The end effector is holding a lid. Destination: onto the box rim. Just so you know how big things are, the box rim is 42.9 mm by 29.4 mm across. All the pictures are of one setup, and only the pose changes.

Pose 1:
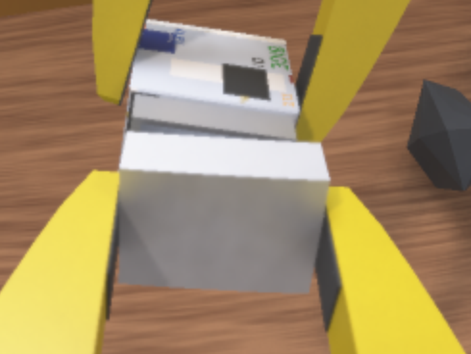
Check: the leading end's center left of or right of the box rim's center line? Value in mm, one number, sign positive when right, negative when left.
+3
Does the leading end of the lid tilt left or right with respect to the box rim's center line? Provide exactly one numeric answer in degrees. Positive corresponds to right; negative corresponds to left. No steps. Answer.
+1
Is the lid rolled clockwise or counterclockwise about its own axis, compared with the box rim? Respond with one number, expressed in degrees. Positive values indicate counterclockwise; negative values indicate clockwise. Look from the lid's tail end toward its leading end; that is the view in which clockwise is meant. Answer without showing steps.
+6
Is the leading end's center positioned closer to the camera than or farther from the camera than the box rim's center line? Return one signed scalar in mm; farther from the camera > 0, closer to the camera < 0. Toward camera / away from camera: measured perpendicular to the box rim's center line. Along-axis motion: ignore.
-2
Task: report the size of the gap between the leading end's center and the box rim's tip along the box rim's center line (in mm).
12

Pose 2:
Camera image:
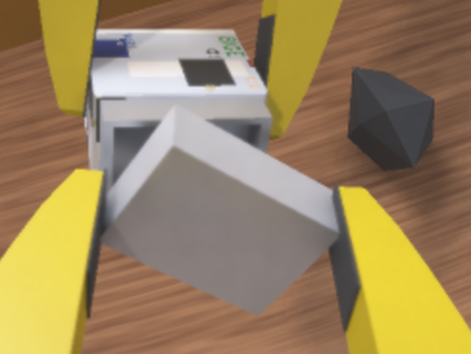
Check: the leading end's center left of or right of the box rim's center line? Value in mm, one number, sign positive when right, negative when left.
+6
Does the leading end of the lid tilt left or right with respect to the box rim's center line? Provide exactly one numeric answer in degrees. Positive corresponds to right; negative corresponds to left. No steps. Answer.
+11
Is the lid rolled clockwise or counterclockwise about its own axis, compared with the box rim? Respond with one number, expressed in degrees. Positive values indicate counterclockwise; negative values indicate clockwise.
-28
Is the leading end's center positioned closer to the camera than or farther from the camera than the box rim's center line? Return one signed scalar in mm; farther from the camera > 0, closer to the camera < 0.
+4
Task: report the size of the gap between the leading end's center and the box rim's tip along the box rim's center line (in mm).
9

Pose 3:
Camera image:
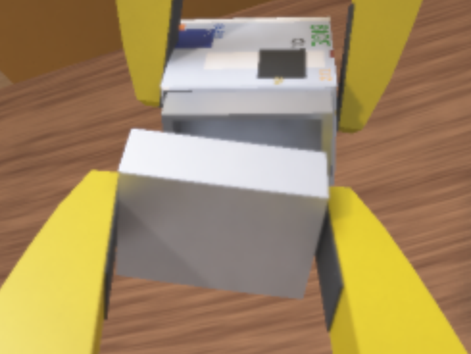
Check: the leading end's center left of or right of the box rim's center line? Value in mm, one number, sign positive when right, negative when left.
-6
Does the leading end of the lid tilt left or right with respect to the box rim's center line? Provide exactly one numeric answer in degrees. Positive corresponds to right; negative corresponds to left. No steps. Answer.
0
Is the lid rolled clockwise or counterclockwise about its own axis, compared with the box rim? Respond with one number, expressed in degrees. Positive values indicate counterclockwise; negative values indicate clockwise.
-9
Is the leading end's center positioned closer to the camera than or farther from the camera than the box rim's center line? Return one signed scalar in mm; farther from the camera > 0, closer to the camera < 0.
+4
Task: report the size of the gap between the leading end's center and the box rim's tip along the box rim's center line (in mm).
9

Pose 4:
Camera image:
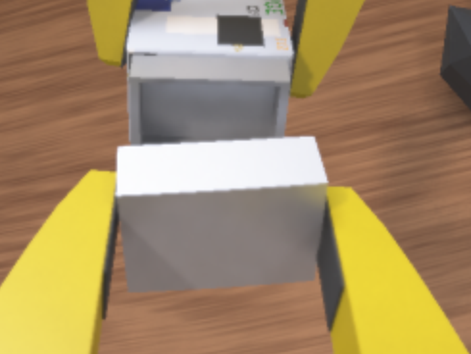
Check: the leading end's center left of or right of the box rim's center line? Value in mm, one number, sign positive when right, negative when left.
+2
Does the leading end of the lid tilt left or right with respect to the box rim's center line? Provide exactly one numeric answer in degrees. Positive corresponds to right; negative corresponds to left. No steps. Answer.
-4
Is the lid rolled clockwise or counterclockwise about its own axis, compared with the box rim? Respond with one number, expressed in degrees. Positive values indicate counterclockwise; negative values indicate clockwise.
+2
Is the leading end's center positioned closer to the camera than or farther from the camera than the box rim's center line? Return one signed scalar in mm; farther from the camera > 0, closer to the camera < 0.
+3
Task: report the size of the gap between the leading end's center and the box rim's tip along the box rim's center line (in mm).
25

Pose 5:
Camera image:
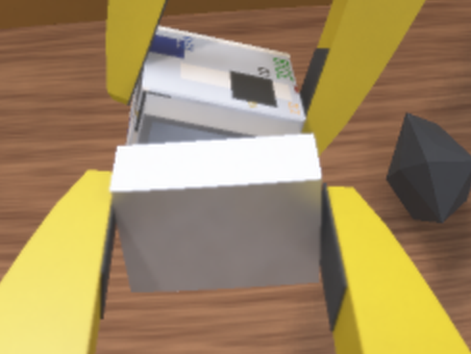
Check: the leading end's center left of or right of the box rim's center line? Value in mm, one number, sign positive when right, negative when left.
+2
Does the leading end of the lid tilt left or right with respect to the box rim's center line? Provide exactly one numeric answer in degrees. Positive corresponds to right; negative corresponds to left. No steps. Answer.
+1
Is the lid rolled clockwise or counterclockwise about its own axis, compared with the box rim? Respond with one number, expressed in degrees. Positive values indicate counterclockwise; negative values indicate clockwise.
+18
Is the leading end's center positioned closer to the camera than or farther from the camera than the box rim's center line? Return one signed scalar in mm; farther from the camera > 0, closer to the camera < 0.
-4
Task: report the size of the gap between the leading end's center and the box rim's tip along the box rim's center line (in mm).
14
